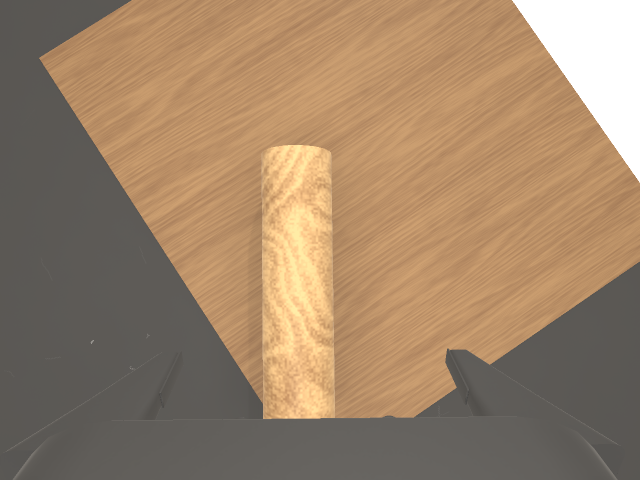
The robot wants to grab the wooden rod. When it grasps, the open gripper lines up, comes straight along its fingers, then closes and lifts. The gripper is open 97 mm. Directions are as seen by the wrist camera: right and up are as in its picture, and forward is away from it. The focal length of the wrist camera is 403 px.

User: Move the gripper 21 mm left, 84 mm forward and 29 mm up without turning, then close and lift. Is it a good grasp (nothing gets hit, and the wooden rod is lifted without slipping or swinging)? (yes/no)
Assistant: yes
